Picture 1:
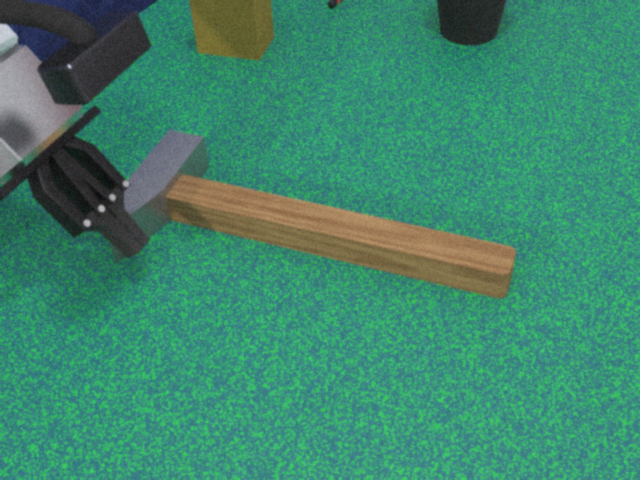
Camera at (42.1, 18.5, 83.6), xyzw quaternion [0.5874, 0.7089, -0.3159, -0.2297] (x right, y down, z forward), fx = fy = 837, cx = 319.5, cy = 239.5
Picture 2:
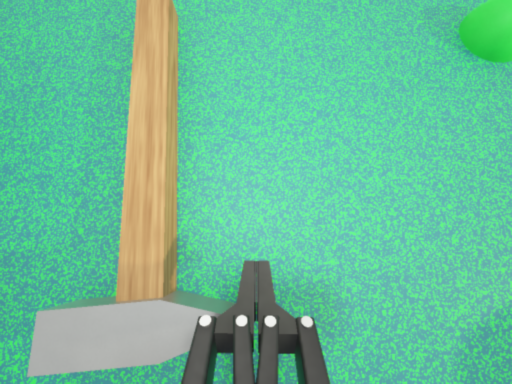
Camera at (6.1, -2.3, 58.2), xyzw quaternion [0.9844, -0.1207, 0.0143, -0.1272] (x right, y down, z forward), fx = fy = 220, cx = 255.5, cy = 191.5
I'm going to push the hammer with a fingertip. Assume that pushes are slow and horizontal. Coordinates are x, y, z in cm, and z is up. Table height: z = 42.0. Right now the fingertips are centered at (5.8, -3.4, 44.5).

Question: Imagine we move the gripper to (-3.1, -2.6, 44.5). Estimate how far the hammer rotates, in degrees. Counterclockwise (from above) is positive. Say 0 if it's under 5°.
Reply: 0

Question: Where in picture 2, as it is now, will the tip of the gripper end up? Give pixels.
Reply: (102, 295)

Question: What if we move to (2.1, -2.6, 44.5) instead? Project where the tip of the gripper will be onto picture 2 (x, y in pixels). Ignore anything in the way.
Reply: (191, 272)

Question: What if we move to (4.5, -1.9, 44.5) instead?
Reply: (230, 249)
